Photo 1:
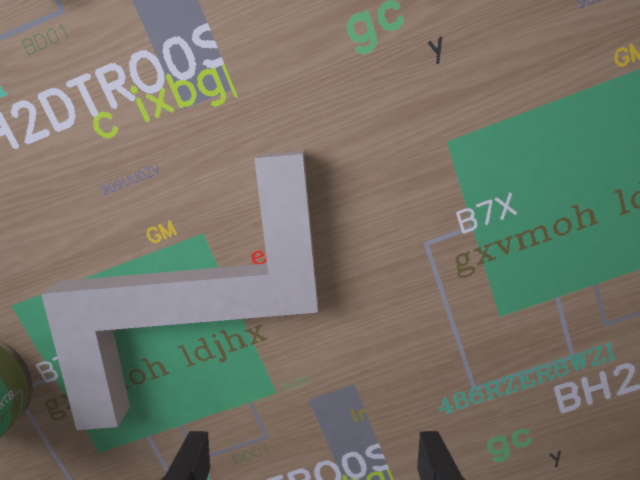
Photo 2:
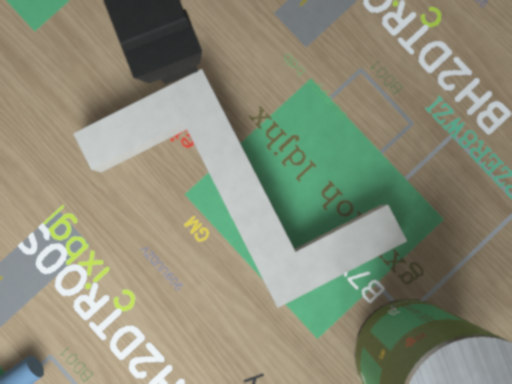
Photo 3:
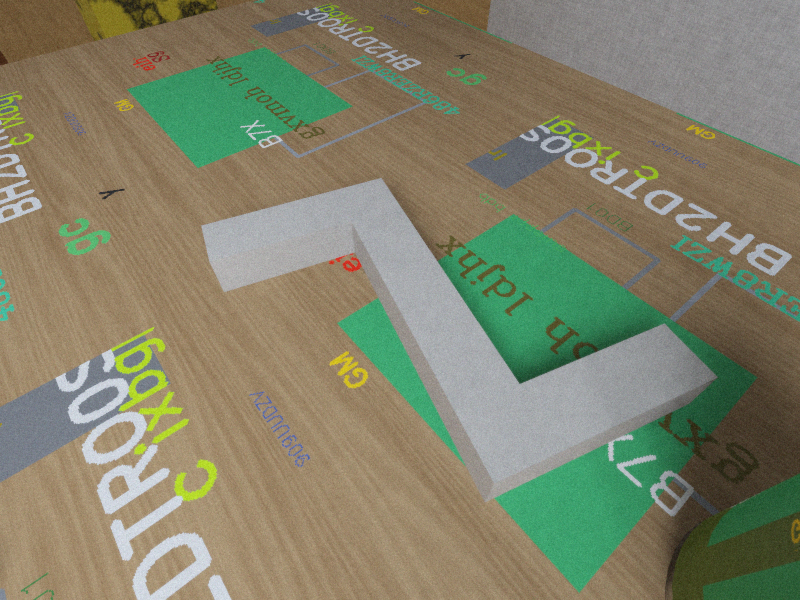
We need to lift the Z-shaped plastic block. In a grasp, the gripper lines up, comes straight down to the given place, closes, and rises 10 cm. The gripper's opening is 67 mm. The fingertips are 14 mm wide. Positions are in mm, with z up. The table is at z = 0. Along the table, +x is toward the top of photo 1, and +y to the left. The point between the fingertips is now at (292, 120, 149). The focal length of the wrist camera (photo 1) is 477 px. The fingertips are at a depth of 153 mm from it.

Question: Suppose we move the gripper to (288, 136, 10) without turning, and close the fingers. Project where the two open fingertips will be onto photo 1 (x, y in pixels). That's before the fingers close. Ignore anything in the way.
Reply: (232, 296) and (343, 297)

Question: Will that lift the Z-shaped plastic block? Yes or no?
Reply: No

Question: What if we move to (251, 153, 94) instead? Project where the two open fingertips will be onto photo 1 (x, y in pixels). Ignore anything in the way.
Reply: (169, 443) and (317, 443)

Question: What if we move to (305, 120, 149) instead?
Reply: (206, 413) and (420, 413)

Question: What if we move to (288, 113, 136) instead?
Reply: (240, 433) and (432, 433)

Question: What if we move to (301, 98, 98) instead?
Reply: (288, 346) and (448, 347)

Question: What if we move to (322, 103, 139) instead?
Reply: (262, 349) and (468, 350)

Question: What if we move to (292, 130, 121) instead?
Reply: (199, 398) and (377, 398)

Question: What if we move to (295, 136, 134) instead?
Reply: (174, 412) and (366, 413)

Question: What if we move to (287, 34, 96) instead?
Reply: (437, 375) and (592, 375)
